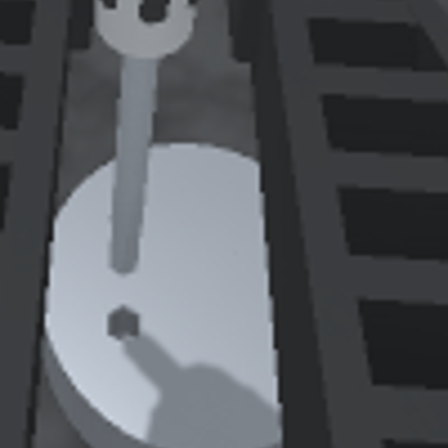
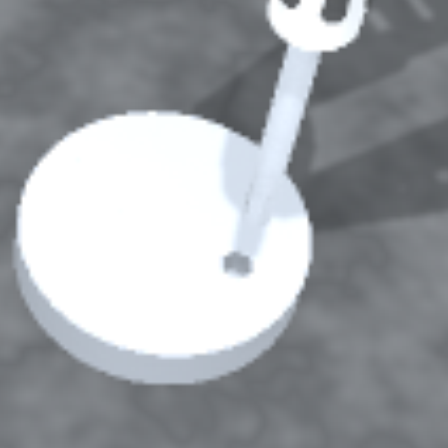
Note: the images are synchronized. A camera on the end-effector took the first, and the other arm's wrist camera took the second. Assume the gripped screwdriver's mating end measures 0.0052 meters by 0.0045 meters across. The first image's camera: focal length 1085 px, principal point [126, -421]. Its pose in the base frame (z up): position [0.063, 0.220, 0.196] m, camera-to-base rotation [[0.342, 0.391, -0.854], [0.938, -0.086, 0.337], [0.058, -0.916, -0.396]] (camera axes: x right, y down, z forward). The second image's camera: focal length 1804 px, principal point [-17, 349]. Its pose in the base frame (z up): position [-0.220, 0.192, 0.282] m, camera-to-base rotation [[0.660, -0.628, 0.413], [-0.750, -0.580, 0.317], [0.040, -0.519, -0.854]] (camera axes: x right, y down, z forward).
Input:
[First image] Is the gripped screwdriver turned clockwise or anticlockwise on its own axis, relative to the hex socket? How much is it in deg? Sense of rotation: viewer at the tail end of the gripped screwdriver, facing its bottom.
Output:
Unclear from this view: probably between 26° clockwise and 8° anticlockwise. I'd look again from closer, or from another side.
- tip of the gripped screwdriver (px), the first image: [123, 262]
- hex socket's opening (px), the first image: [124, 323]
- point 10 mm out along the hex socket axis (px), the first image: [127, 284]
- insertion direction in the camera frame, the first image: [-0.06, 0.92, 0.40]
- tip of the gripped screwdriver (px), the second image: [255, 217]
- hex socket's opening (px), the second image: [237, 263]
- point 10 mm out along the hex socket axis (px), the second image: [246, 231]
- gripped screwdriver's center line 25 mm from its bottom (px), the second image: [281, 127]
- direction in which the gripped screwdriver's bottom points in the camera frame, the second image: [-0.04, 0.52, 0.85]
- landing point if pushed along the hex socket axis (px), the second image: [241, 267]
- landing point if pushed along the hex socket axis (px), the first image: [117, 324]
